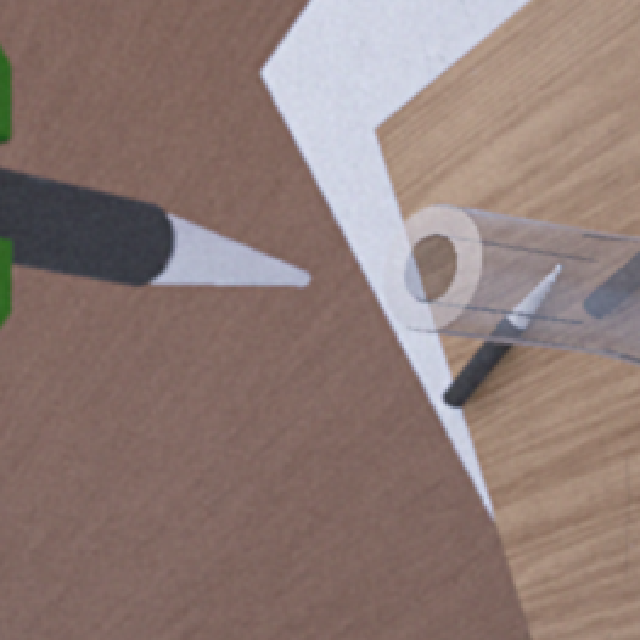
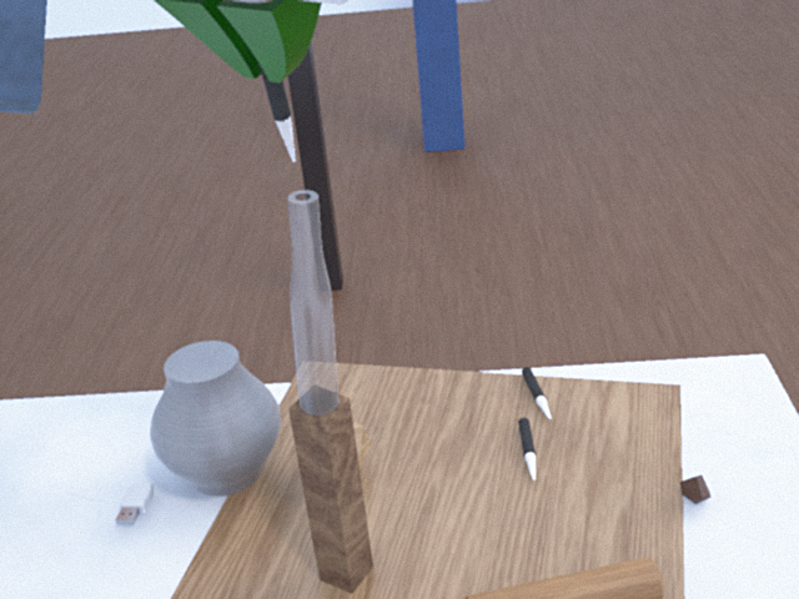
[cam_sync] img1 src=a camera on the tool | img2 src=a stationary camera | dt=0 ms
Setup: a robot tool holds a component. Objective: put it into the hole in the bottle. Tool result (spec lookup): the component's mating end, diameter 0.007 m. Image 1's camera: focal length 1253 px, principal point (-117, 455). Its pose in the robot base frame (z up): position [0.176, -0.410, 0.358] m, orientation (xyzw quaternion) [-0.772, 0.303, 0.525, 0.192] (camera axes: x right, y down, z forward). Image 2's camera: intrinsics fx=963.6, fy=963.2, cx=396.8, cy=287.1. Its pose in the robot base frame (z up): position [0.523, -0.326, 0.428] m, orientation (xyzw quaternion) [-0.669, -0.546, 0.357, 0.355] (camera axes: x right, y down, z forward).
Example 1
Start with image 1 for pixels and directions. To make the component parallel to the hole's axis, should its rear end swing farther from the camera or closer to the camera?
farther
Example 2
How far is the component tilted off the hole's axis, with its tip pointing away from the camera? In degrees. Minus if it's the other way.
12
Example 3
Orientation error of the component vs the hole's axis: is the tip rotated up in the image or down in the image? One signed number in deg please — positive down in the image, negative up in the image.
3
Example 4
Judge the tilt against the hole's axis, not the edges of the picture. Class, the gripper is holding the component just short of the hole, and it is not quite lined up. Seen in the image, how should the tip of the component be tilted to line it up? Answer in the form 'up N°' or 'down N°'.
up 3°
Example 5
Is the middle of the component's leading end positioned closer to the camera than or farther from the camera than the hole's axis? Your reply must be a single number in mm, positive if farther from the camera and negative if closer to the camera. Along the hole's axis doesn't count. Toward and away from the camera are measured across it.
-1.0
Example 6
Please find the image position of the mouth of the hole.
(430, 268)
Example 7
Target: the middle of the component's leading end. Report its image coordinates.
(304, 278)
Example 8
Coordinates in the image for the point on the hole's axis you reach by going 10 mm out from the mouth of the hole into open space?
(359, 257)
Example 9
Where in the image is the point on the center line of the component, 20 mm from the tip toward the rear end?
(173, 251)
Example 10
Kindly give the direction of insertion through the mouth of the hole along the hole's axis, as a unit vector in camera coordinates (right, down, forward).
[0.93, 0.06, 0.37]
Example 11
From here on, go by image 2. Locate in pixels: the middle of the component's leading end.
(294, 161)
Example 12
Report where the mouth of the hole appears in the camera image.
(302, 196)
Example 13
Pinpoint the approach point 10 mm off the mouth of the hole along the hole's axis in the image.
(301, 177)
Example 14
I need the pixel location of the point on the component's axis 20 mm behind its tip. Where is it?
(284, 124)
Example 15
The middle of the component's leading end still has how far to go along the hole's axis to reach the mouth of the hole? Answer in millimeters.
17.6 mm
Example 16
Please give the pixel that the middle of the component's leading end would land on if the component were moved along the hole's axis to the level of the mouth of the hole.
(297, 195)
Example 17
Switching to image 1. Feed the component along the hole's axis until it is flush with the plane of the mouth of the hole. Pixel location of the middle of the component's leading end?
(430, 296)
